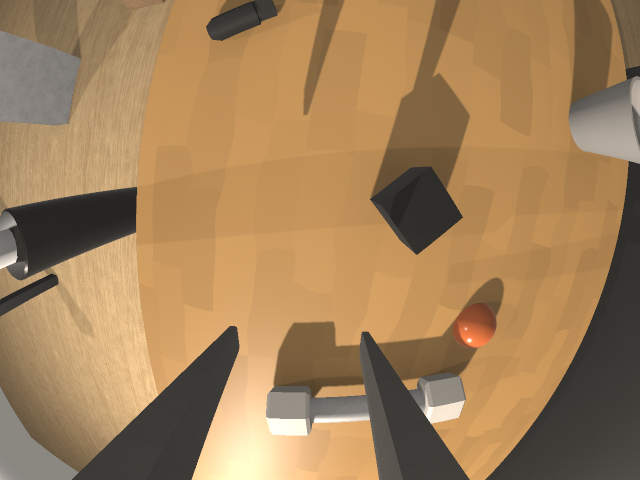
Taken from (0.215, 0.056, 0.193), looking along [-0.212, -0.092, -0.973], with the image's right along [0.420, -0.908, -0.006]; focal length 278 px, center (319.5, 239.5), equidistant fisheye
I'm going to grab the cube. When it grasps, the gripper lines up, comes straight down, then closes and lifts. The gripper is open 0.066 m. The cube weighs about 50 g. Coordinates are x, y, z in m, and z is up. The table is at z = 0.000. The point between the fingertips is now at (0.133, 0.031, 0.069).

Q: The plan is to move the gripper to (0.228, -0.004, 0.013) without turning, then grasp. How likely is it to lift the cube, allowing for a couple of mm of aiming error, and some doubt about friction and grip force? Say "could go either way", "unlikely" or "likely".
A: likely

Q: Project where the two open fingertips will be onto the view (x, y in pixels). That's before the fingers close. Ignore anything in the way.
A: (362, 194) and (453, 199)

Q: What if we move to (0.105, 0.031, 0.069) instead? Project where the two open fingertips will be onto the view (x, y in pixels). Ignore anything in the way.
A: (225, 370) and (336, 377)

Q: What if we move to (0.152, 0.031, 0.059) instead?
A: (253, 300) and (375, 303)

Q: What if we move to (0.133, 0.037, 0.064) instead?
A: (231, 327) and (349, 333)

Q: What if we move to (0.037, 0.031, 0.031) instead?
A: (219, 393) and (297, 401)
